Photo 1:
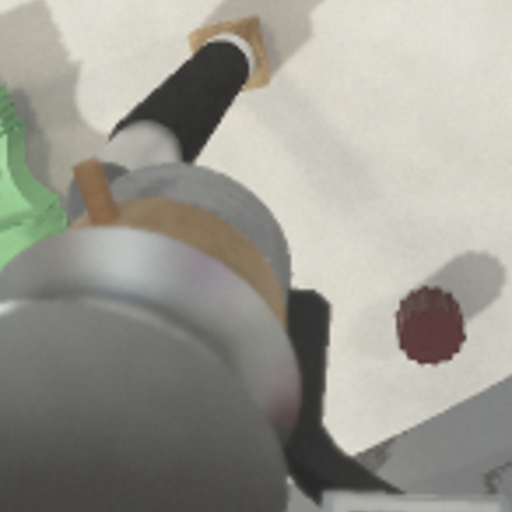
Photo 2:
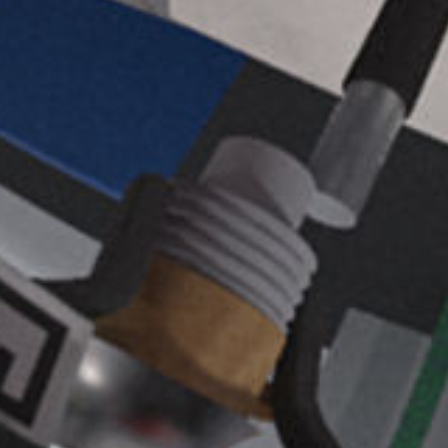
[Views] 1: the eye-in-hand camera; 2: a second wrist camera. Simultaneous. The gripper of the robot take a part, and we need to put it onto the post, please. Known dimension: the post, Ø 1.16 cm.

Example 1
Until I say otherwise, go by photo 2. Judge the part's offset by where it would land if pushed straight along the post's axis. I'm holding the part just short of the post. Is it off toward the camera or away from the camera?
It's off toward the camera.
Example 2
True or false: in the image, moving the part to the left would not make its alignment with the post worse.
False
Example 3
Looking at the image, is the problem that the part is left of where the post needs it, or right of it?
It's left of it.
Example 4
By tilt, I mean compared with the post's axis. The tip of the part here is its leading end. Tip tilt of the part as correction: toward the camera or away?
As correction, the tip should be tilted 2° toward the camera.
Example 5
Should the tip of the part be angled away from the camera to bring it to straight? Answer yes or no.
no
